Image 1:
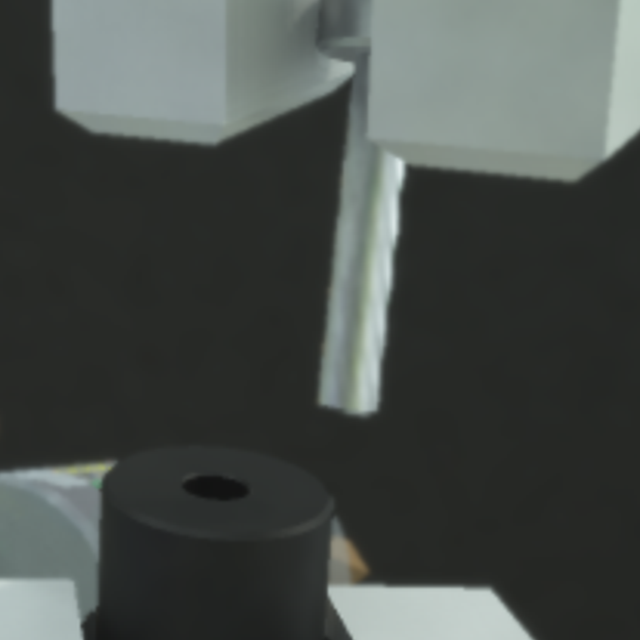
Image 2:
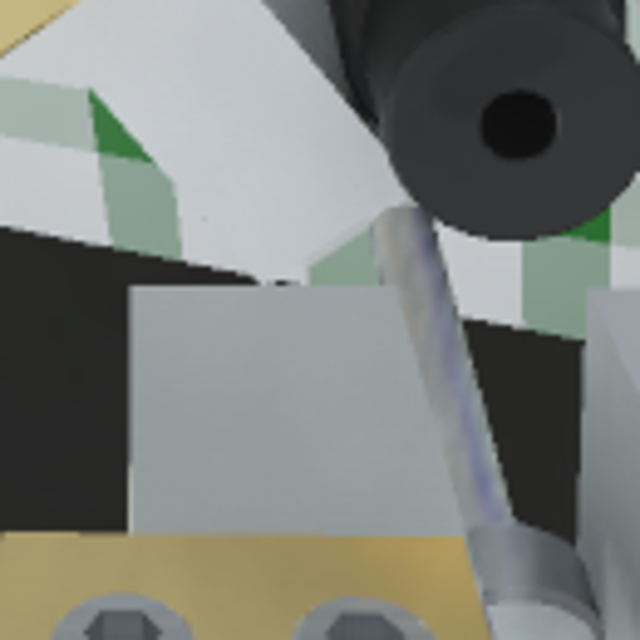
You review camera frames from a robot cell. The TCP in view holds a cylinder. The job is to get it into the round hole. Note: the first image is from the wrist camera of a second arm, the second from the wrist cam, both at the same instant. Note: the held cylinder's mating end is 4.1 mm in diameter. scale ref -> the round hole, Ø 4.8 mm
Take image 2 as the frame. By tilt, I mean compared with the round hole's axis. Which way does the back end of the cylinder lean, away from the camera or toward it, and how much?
Away from the camera, 13 degrees.
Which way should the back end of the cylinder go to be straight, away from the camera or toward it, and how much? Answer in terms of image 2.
Toward the camera, 13 degrees.
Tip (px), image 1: x=346, y=411
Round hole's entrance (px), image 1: x=215, y=485
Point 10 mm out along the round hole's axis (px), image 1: x=223, y=357
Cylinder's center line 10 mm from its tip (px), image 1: x=361, y=271
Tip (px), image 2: x=400, y=226
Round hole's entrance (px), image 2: x=519, y=127
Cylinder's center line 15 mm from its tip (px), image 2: x=448, y=420
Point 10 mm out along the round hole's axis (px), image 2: x=551, y=208
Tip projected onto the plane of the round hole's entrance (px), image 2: x=386, y=169
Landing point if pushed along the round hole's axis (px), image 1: x=339, y=502
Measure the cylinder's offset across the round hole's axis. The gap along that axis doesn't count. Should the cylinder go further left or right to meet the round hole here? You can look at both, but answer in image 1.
left
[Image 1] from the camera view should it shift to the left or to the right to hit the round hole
to the left
